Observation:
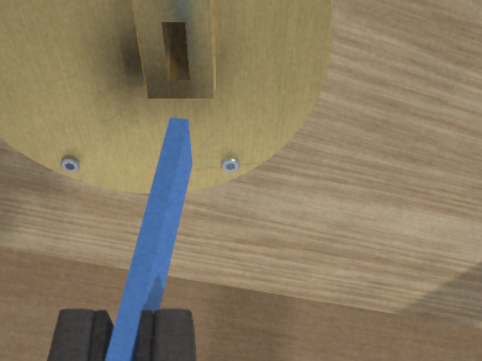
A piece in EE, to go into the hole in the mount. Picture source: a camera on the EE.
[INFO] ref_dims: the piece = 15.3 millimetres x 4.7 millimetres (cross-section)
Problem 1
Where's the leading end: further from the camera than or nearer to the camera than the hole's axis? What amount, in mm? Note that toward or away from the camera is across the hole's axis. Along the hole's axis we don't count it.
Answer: Further, 11 mm
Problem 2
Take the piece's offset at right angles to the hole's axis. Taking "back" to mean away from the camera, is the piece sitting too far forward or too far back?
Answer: too far back
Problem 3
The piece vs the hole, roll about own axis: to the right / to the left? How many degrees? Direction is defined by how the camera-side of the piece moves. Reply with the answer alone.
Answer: 0°
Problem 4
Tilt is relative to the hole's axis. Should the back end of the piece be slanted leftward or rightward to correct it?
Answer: It should be slanted rightward.
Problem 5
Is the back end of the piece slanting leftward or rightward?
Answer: It slants leftward.
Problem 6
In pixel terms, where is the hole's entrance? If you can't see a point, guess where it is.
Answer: (176, 52)
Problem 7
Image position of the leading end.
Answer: (181, 141)
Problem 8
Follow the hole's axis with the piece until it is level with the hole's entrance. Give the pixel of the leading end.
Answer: (184, 88)
